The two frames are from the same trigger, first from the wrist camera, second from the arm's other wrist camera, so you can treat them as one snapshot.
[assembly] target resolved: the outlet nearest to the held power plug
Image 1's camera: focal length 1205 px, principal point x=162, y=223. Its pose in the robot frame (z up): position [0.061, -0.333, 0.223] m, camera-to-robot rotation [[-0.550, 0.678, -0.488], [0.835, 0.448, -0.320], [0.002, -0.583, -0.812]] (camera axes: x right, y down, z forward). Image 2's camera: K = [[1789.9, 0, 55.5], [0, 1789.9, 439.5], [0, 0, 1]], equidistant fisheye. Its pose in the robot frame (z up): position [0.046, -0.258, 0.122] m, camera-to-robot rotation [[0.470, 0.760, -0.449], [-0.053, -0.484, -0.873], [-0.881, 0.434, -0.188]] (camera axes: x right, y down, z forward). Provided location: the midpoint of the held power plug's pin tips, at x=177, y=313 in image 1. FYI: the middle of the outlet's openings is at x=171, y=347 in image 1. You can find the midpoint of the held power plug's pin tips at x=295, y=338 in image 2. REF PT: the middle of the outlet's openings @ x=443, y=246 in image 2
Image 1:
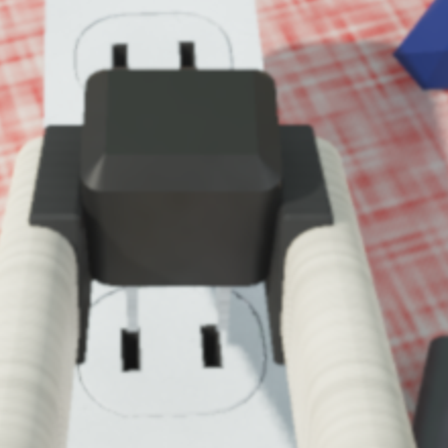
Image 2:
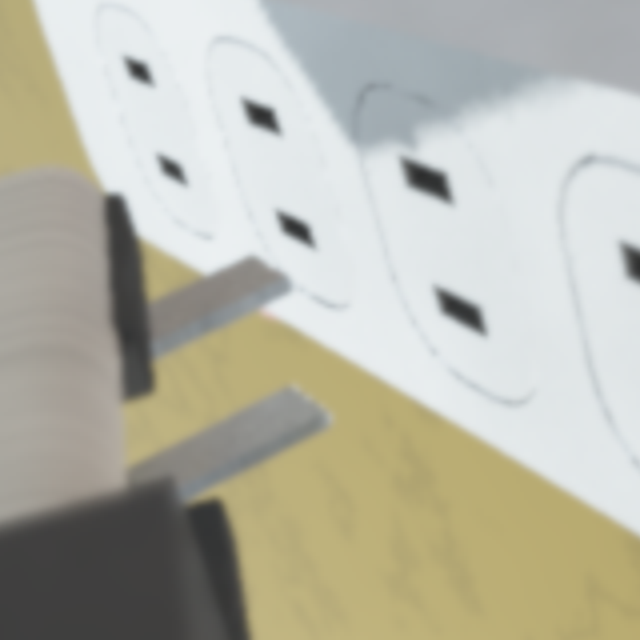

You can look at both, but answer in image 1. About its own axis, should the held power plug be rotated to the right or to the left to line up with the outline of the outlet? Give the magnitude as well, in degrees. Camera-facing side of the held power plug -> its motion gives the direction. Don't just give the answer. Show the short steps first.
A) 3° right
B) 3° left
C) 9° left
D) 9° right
Across its leading end, its midline runs from x=127, y=313 to x=226, y=313
Matched to the outlet, that would run from x=127, y=315 to x=226, y=311
So it's rolled about 3° to the left
=> A

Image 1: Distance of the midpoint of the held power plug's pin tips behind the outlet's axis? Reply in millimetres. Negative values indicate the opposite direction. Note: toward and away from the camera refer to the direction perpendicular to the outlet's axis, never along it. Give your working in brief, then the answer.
Image 1: leading end at x=177, y=313, outlet at x=171, y=347
Image 2: leading end at x=295, y=338, outlet at x=443, y=246
Let g be the gap along the axis, d the offset away from image 1's camera, and s the offset to the right in image 1
s ≈ 0.8 mm
In image 1 it looks 5.0 mm out along the axis: 0.5 g + 0.87 d = 5.0
In image 2 it looks 14.1 mm out along the axis: 0.91 g + 0.36 d - 0.21 s = 14.1
Solving: g = 17.4 mm, d = -4.2 mm
=> -4.2
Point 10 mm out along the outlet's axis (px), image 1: x=171, y=314
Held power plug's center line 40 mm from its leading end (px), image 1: x=180, y=133
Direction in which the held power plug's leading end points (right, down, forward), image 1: [0.00, 0.58, 0.81]
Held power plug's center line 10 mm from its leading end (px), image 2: x=188, y=391
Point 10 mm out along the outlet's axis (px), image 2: x=347, y=293
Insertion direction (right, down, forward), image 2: [0.88, -0.43, 0.19]
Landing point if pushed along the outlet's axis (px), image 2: x=468, y=252
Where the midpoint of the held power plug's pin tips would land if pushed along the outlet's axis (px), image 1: x=175, y=371
